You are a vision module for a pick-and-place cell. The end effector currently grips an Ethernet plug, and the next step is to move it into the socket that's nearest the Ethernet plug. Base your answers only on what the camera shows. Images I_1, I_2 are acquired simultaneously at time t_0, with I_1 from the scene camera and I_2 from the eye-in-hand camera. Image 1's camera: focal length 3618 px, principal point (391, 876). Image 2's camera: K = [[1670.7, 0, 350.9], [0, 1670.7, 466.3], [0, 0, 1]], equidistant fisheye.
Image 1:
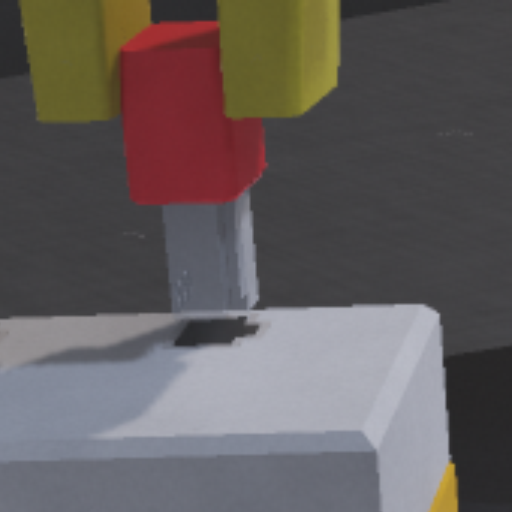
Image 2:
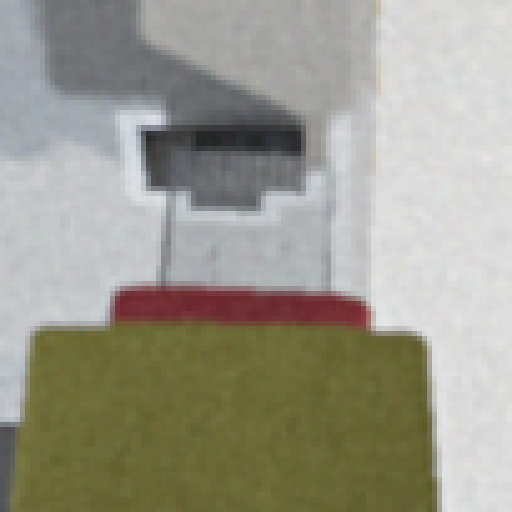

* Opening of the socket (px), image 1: (210, 331)
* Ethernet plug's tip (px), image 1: (210, 307)
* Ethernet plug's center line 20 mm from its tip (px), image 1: (195, 146)
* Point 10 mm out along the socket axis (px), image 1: (203, 251)
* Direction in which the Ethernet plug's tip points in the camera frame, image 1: [0.07, 0.91, 0.41]
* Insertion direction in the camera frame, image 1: [0.07, 0.91, 0.41]
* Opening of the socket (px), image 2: (222, 159)
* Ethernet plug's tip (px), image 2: (251, 181)
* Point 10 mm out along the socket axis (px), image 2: (214, 262)
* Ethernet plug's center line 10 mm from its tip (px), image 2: (245, 287)
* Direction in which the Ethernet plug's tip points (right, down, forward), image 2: [0.01, -0.84, 0.54]
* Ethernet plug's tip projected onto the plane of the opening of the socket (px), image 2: (253, 157)
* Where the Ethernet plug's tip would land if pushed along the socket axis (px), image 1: (212, 326)
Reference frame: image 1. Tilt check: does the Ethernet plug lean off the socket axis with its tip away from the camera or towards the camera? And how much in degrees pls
0°
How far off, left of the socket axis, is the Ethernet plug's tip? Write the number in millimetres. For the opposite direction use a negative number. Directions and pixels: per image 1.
-0.3
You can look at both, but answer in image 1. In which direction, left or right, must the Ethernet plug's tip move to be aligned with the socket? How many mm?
0.3 mm left
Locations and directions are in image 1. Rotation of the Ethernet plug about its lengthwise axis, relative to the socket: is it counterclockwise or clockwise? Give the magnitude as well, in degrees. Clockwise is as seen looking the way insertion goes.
4° clockwise
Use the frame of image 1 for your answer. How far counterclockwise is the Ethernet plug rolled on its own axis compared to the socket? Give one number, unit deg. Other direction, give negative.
-4
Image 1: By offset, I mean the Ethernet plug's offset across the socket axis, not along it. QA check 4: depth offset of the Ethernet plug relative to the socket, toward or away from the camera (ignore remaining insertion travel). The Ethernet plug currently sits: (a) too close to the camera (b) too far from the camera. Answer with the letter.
b
